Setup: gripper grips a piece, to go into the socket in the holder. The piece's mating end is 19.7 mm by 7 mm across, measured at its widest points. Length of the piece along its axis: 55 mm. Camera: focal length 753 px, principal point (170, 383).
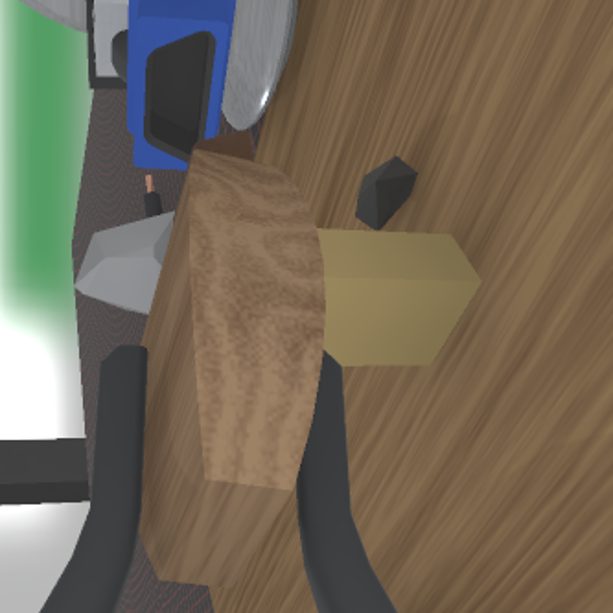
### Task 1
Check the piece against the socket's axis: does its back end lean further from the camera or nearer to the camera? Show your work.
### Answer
Tip at (206, 186)
50 mm back along its center line: (218, 494)
If it were straight, that would be at (211, 525)
The difference has a component of 27.2 px nearer to the camera
At about 4.2 px/mm, that's 27.2 / 4.2 = 6.5 mm
Its back end leans asin(6.5 / 50) = 7° that way, so its tip points further from the camera
So: nearer
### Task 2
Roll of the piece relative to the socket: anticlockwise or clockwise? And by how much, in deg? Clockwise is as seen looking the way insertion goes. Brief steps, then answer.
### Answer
Across its tip, its midline runs from (183, 182) to (230, 191)
Matched to the socket, that would run from (182, 185) to (230, 188)
So it's rolled about 9° clockwise
So: clockwise, 9 degrees
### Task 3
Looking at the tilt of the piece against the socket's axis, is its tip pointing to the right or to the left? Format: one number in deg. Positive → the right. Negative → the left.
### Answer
-1
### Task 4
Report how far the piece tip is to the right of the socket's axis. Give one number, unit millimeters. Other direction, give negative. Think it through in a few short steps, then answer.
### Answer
Tip at (206, 186), socket at (176, 101)
Gap along the axis ≈ 12.4 mm
Pushed straight in, it lands at (206, 128)
Its miss has a component of 29.2 px to the right
Scale that way ≈ 6.9 px/mm
Offset = 29.2 / 6.9 = 4.2 mm
So: 4.2
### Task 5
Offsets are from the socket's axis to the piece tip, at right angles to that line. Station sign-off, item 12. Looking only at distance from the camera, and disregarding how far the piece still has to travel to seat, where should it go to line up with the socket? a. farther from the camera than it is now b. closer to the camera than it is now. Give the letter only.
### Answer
b
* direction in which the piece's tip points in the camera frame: [0.01, -0.75, 0.66]
